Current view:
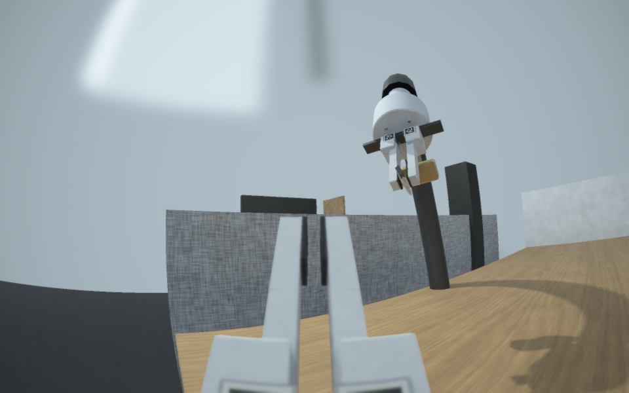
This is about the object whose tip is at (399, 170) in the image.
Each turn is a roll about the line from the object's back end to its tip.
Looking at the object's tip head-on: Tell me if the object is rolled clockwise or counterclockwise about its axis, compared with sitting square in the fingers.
counterclockwise
